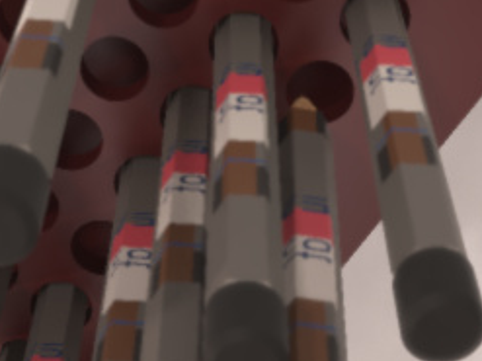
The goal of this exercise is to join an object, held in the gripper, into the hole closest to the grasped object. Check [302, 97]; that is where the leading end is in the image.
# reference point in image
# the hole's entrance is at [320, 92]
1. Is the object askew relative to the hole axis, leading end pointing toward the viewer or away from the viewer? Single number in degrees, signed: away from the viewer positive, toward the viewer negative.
0

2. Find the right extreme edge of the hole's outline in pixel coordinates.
[354, 88]

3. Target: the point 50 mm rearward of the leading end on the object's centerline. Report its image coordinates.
[307, 273]

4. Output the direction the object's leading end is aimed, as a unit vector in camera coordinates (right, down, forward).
[0.01, -0.58, 0.81]

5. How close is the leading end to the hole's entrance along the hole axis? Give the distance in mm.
1.0 mm

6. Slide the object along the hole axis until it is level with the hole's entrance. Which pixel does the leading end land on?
[301, 94]

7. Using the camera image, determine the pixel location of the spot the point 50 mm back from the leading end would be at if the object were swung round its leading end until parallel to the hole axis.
[318, 271]
